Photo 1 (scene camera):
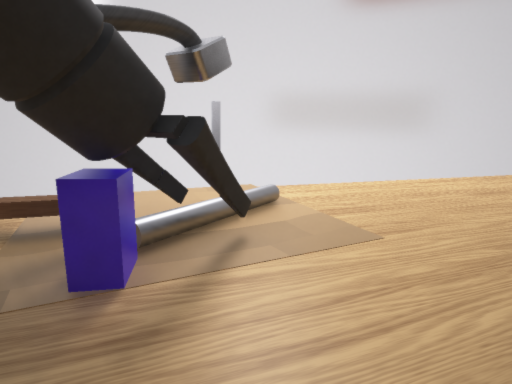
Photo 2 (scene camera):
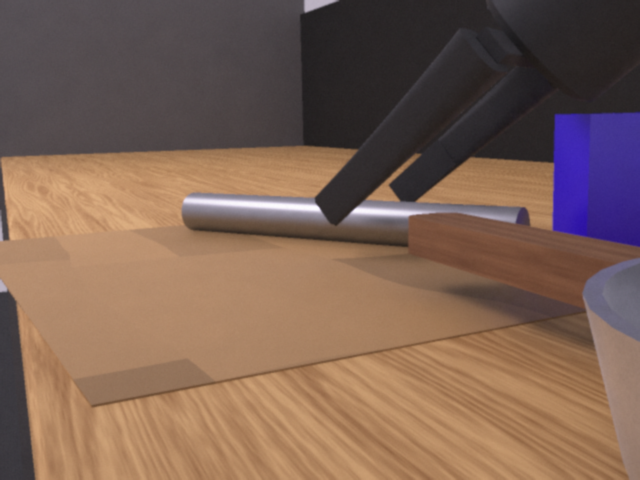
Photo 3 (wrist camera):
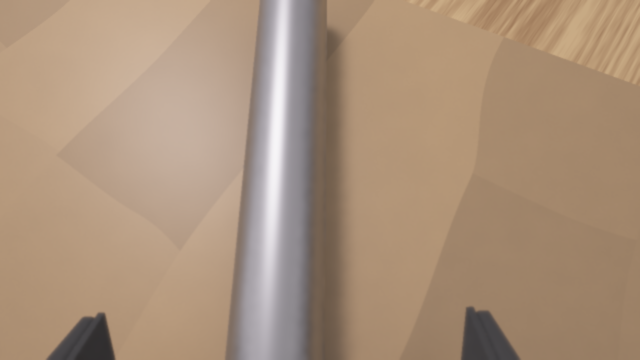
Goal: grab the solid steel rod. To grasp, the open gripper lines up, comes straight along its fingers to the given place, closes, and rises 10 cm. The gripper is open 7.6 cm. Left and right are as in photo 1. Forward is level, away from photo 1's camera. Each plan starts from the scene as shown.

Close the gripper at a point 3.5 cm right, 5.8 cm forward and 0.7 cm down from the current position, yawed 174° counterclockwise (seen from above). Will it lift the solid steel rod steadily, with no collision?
No.

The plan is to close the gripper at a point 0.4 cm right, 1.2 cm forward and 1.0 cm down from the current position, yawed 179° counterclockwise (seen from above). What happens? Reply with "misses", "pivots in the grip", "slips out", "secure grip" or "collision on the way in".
secure grip

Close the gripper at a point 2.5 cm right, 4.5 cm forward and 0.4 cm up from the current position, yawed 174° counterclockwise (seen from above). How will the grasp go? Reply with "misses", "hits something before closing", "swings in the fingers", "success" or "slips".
slips

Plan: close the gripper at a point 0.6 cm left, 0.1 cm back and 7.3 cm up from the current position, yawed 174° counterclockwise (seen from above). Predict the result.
The fingers miss it, and close on air.

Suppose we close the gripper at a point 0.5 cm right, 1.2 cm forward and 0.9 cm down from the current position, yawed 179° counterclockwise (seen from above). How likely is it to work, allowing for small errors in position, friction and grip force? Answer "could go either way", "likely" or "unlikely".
likely
